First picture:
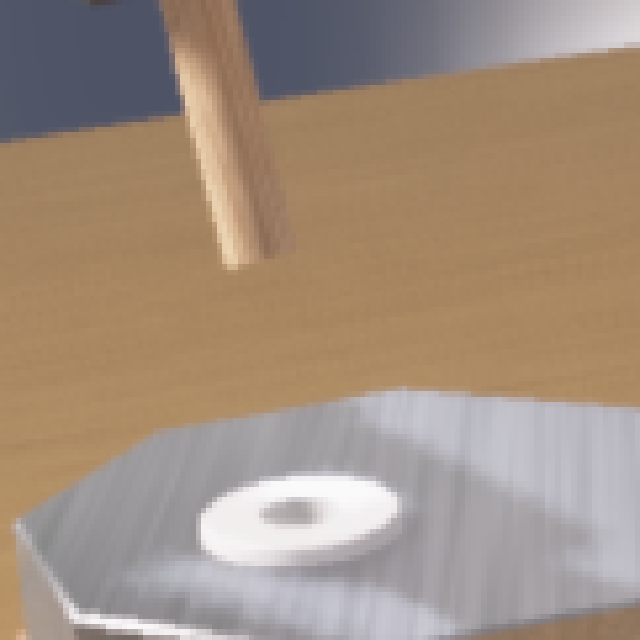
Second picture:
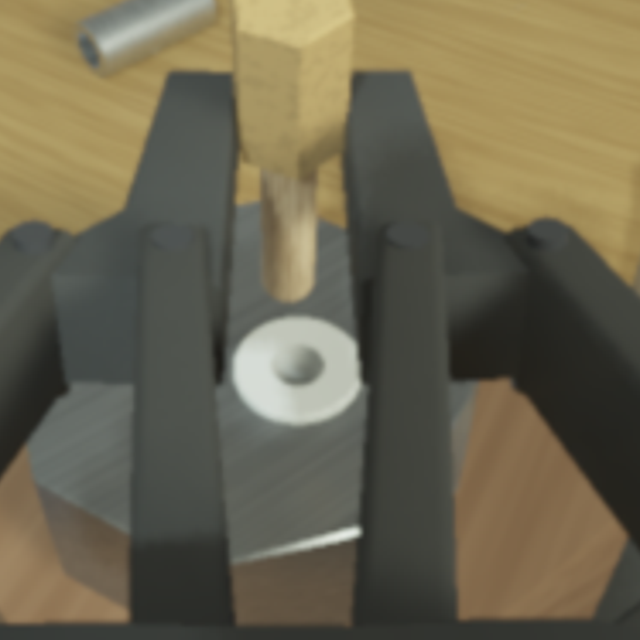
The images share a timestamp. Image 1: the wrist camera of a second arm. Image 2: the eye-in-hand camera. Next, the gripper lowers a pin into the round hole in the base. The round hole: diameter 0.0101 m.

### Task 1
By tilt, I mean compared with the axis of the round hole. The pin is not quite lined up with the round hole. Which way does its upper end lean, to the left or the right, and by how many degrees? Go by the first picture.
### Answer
To the left, 8°

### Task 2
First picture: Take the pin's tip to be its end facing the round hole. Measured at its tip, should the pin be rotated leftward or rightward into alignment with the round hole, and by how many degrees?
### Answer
Leftward, 8°

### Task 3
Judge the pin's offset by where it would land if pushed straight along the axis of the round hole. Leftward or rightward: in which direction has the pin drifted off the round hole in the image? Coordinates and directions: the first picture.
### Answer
Leftward

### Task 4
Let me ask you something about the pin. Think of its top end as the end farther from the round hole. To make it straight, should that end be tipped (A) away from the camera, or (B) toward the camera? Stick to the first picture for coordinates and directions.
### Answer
B

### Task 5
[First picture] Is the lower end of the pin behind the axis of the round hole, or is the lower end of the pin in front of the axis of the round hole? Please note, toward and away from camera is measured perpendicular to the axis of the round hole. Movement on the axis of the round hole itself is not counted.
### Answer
behind

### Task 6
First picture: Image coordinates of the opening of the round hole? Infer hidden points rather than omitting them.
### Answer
(300, 511)

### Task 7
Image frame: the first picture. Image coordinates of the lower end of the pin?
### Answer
(261, 256)

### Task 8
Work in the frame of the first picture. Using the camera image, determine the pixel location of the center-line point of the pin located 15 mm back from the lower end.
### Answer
(230, 133)

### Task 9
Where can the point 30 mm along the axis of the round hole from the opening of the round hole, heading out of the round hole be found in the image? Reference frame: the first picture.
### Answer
(276, 267)

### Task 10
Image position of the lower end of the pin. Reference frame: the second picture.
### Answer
(287, 279)

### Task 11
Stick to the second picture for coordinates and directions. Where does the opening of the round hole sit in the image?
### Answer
(297, 365)

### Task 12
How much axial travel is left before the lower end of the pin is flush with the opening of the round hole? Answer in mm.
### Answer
30.4 mm

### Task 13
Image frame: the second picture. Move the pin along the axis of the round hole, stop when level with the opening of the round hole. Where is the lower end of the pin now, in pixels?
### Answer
(288, 382)

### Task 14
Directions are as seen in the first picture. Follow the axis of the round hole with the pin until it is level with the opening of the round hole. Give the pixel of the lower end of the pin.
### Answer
(285, 500)

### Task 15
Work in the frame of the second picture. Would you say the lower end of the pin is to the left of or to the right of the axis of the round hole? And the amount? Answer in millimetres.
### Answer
left, 1.7 mm

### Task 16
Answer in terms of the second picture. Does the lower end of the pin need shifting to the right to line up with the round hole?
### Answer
yes
